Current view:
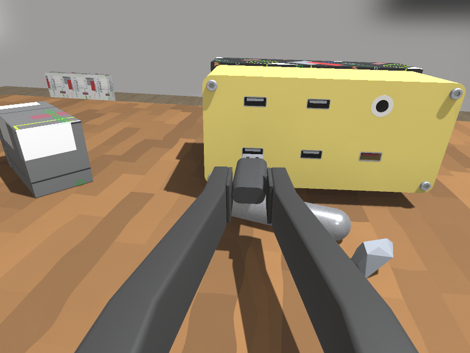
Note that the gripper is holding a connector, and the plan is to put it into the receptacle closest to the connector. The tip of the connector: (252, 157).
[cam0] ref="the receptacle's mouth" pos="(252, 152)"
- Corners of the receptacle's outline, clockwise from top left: (242, 147), (262, 148), (262, 156), (242, 155)
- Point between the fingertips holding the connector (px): (249, 185)
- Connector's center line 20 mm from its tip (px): (251, 171)
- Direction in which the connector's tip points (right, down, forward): [0.08, -0.45, 0.89]
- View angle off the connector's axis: 22°
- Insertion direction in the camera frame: [0.04, -0.44, 0.90]
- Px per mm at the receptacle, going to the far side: 1.5
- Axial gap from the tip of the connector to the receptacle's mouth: 8.9 mm
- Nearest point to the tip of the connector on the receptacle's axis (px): (252, 157)
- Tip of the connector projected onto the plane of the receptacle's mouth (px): (252, 152)

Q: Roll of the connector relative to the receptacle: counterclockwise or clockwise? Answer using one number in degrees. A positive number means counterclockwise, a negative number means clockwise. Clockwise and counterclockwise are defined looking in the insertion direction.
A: 2

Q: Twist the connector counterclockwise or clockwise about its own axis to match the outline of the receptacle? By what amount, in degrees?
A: 2° clockwise

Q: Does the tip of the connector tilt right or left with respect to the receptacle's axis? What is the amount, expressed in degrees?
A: 3° right

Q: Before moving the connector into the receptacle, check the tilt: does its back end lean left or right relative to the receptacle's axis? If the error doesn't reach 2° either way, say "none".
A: Left

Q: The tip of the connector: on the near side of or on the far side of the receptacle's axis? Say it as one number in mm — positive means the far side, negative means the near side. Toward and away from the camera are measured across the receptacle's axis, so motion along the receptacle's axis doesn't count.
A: 0.0

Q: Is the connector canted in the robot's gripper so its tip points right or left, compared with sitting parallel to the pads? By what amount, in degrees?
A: 3° right
